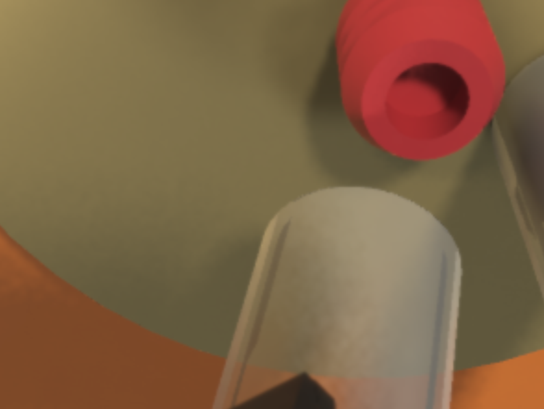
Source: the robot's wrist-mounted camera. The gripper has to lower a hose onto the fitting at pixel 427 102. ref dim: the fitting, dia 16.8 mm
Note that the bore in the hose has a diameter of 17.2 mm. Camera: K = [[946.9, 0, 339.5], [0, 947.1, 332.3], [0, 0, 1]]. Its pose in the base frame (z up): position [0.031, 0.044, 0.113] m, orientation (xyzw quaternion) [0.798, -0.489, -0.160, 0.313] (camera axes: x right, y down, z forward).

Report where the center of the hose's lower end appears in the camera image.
(360, 263)

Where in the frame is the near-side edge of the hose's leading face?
(341, 184)

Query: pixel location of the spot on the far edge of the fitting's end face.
(435, 158)

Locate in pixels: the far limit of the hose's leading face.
(377, 331)

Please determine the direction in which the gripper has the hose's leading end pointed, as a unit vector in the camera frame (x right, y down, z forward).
[0.15, -0.73, 0.66]

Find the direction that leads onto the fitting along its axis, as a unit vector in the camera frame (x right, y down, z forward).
[-0.05, -0.66, 0.75]

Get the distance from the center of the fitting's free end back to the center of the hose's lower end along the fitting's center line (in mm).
9.7 mm

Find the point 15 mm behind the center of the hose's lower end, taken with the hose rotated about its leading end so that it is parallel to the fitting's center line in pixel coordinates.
(372, 366)

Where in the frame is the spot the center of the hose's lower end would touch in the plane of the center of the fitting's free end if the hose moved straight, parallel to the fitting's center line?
(354, 209)

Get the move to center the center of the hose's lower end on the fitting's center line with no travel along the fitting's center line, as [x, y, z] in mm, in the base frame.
[14.2, -0.4, 0.0]

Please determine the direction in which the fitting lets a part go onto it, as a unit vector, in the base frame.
[0.00, 0.00, -1.00]

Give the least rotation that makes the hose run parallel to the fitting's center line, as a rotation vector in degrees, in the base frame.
[7, 11, 0]

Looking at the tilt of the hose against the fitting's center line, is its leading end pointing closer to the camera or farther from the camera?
closer

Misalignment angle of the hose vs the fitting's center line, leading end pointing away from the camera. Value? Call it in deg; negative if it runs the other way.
-4.7

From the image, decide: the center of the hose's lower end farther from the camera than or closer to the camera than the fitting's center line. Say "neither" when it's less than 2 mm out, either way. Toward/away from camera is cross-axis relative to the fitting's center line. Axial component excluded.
farther

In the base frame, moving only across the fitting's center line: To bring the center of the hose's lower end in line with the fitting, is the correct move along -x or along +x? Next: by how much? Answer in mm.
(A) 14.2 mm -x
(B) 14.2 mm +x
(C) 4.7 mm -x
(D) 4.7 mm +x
B

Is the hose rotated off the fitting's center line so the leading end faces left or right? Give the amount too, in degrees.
right, 12.3°
